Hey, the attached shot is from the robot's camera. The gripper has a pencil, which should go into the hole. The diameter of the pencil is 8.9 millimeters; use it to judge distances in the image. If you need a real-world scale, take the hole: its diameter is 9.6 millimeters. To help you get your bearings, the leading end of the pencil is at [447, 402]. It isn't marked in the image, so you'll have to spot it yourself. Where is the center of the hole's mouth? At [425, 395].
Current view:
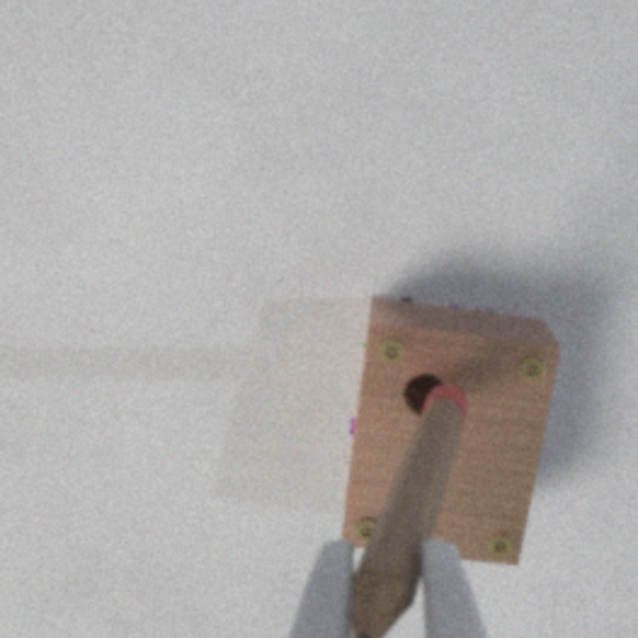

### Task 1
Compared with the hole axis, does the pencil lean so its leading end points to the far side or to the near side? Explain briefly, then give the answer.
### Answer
Leading end at [447, 402]
50 mm back along its center line: [420, 482]
If it were straight, that would be at [464, 497]
The difference has a component of 19.3 px to the near side
At about 5.38 px/mm, that's 19.3 / 5.38 = 3.6 mm
Its back end leans asin(3.6 / 50) = 4° that way, so its leading end points to the far side
So: far side

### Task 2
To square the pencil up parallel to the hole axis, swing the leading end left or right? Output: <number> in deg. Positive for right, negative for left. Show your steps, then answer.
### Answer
Leading end at [447, 402]
50 mm back along its center line: [420, 482]
If it were straight, that would be at [464, 497]
The difference has a component of 41.1 px left
At about 5.91 px/mm, that's 41.1 / 5.91 = 7.0 mm
Its back end leans asin(7.0 / 50) = 8° that way, so its leading end points right
So: -8

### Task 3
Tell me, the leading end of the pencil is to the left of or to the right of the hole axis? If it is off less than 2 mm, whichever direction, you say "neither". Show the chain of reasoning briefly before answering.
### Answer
Leading end at [447, 402], hole at [425, 395]
Gap along the axis ≈ 6.6 mm
Pushed straight in, it lands at [446, 393]
Its miss has a component of 20.4 px right
Scale that way ≈ 4.52 px/mm
Offset = 20.4 / 4.52 = 4.5 mm
So: right

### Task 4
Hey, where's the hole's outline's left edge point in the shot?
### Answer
[404, 398]

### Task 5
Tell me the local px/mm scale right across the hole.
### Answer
4.5

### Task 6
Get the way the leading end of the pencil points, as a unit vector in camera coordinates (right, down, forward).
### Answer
[0.15, -0.19, 0.97]
